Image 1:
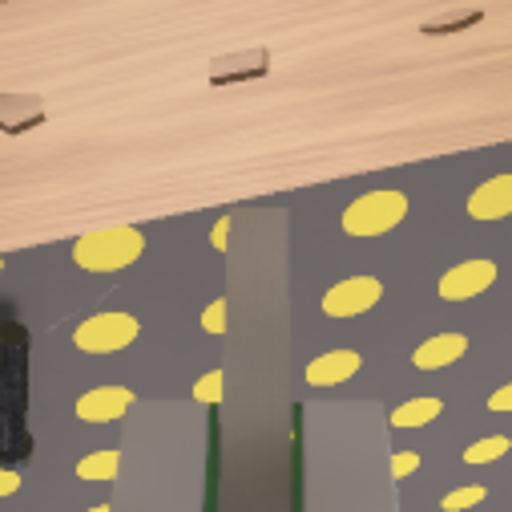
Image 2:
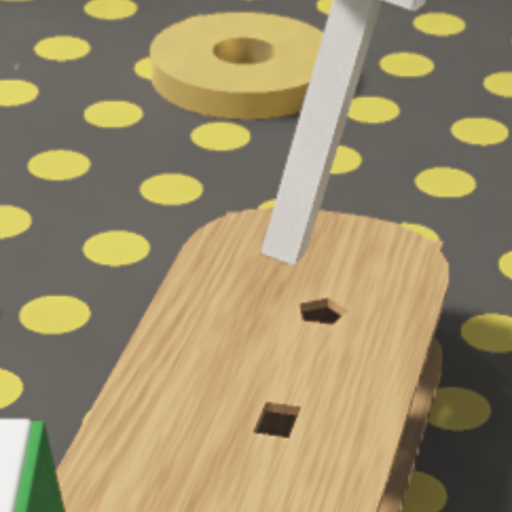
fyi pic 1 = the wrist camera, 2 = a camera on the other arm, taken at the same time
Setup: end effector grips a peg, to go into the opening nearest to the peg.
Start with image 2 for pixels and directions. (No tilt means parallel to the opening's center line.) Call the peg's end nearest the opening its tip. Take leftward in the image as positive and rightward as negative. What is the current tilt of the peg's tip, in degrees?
15°
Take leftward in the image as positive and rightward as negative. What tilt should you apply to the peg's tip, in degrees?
-15°
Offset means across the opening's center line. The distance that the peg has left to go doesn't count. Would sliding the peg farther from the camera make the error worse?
Yes
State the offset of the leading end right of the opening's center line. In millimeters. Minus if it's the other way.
+0.8
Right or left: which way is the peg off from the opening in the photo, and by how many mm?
Right, 0.8 mm
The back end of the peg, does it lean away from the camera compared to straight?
Yes
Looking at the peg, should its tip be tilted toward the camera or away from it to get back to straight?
away
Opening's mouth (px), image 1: x=238, y=66
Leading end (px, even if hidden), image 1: x=257, y=219
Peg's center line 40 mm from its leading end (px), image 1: x=255, y=454
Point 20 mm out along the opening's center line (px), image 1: x=276, y=174
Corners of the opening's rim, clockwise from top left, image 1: x=208, y=57, x=266, y=45, x=267, y=75, x=210, y=87
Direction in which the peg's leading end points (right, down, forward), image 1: [0.00, -0.75, 0.66]
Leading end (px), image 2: x=283, y=254
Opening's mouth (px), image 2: x=277, y=419
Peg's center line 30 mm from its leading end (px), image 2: x=342, y=53
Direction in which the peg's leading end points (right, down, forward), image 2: [-0.30, 0.86, 0.42]
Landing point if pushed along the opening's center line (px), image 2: x=282, y=403
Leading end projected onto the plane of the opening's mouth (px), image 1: x=209, y=73
